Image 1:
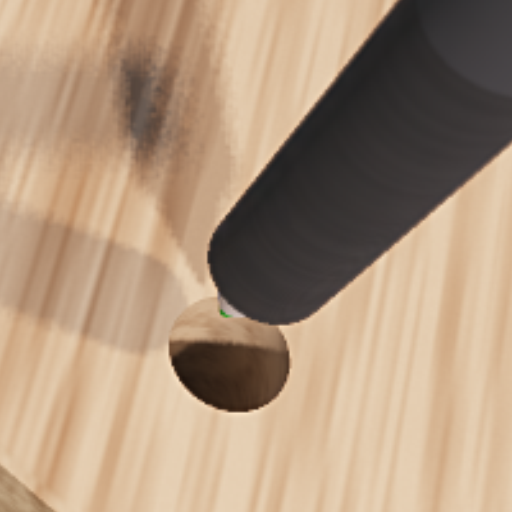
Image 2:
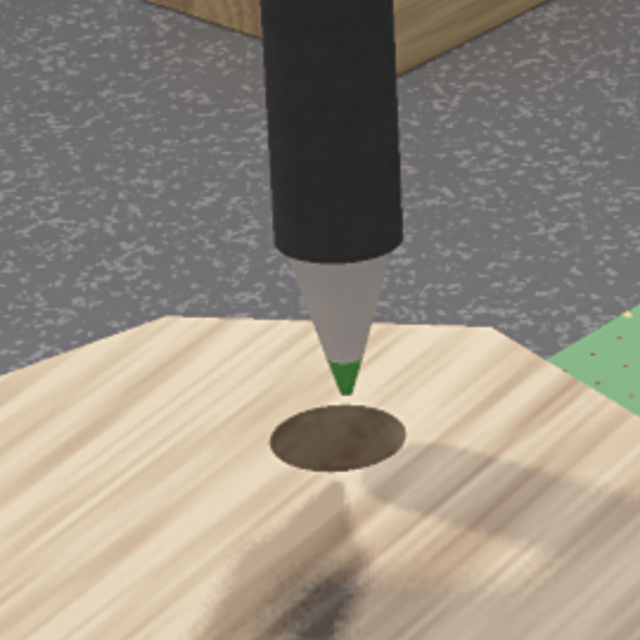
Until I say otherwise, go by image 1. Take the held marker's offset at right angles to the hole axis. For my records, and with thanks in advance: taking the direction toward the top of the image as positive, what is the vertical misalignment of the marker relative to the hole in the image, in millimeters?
+3 mm
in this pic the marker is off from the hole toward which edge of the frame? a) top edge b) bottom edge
a
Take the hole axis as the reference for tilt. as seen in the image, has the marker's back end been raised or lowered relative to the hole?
it's been lowered.
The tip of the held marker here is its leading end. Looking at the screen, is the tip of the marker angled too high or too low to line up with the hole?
Too high
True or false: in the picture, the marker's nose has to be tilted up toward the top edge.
False
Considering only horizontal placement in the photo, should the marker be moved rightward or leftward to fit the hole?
It should be moved rightward.
